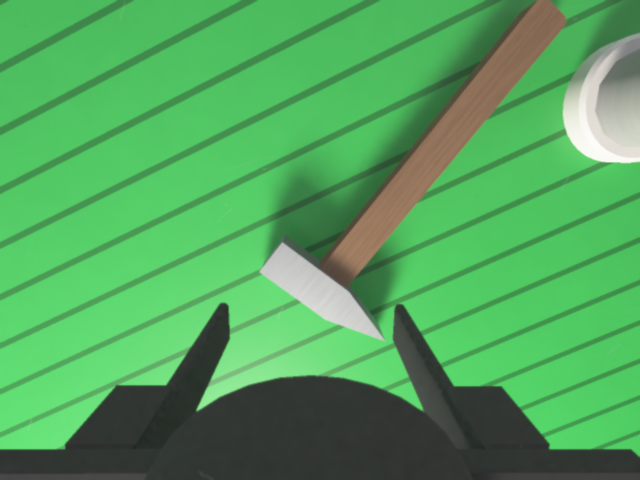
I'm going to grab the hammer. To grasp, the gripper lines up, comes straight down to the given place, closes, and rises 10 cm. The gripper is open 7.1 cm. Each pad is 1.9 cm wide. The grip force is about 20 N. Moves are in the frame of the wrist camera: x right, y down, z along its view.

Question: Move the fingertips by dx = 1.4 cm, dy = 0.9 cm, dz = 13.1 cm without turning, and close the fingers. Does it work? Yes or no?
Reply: No
